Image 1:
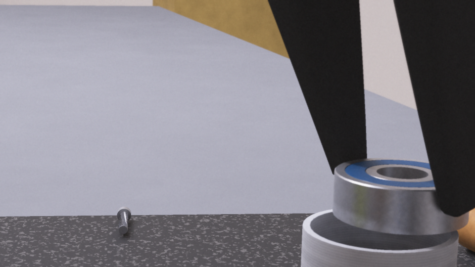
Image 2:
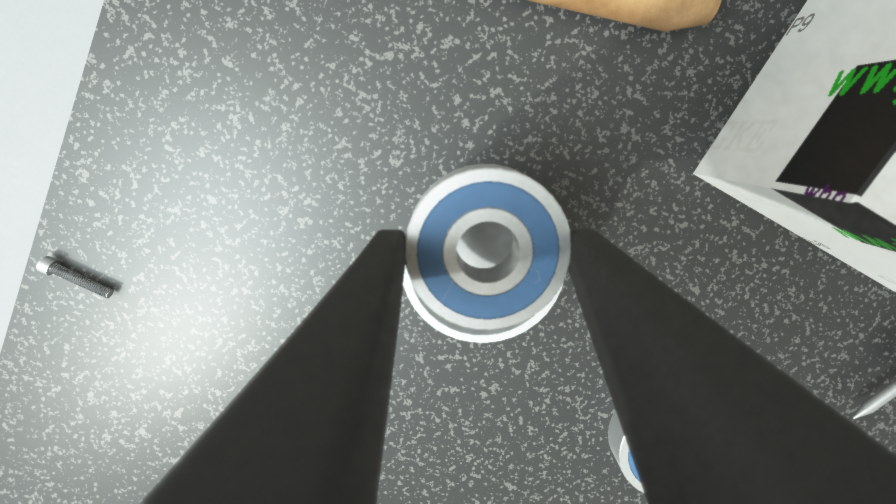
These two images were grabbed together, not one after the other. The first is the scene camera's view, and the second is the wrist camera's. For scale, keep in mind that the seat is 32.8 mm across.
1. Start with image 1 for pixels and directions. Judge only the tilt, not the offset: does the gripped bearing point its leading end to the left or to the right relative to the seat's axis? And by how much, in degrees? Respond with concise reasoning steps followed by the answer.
Leading end at (399,214)
10 mm back along its center line: (402,173)
If it were straight, that would be at (402,173)
The difference has a component of 0.1 px to the right
At about 4.31 px/mm, that's 0.1 / 4.31 = 0.0 mm
Its back end leans asin(0.0 / 10) = 0° that way
Answer: 0°
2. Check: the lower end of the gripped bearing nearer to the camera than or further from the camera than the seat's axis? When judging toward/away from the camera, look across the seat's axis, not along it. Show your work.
Image 1: leading end at (399,214), seat at (379,228)
Image 2: leading end at (483,240), seat at (483,266)
Let g be the gap along the axis, d the offset away from image 1's camera, and s the offset to the right in image 1
s ≈ 4.4 mm
In image 1 it looks 3.5 mm out along the axis: 0.96 g + 0.29 d = 3.5
In image 2 it looks -5.2 mm out along the axis: 0.29 g - 0.82 d - 0.5 s = -5.2
Solving: g = 2.3 mm, d = 4.5 mm
Answer: Further
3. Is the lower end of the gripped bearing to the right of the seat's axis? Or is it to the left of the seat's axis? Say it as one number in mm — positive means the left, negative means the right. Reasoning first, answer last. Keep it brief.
Leading end at (399,214), seat at (379,228)
Gap along the axis ≈ 2.4 mm
Pushed straight in, it lands at (399,224)
Its miss has a component of 19.0 px to the right
Scale that way ≈ 4.29 px/mm
Offset = 19.0 / 4.29 = 4.4 mm
Answer: -4.4
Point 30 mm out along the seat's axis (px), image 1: (387,102)
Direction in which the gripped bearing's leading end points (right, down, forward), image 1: [-0.03, 0.98, 0.20]
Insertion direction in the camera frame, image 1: [-0.03, 0.98, 0.20]
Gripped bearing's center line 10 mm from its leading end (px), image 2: (487,252)
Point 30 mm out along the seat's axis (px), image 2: (497,319)
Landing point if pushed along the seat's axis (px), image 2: (483,238)
